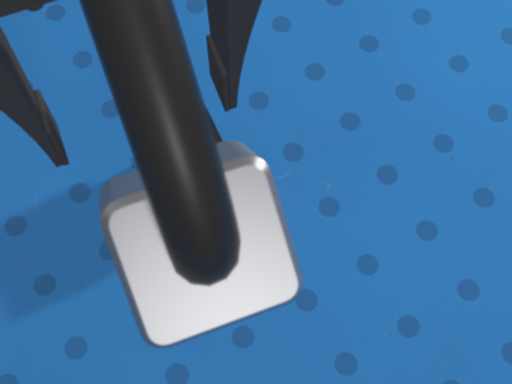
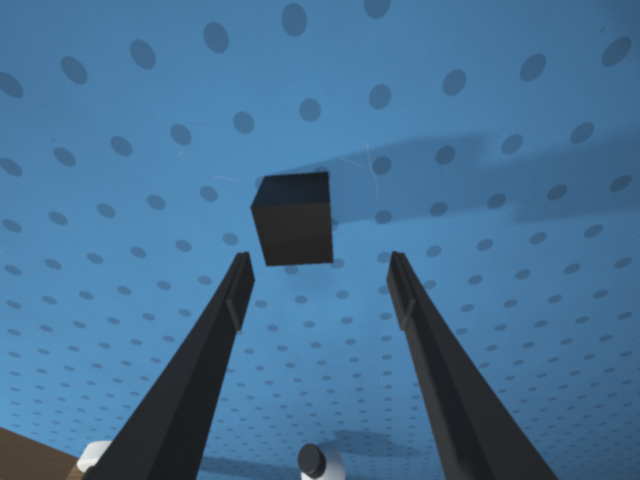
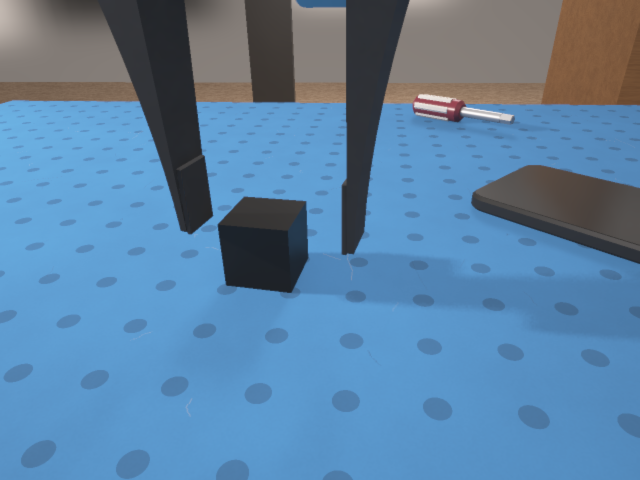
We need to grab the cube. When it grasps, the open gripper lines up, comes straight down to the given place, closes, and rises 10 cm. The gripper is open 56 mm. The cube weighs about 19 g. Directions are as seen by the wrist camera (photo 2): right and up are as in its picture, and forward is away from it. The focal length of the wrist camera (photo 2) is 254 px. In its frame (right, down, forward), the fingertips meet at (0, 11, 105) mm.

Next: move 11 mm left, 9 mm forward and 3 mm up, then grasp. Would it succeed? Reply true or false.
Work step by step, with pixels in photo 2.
Open fingertips: (234, 257) and (359, 257)
Their height above the table: 18 mm
Way in: clear.
The fingers overlap it by 10 mm from their tips.
Width at the pads: 26 mm
Once gripped, the pads press on it head-on.
Weight: about 19 g
Center of mass: (297, 218), 13 mm horizontally from the middle of where it's gripped
The pads can hold that.
Answer: true
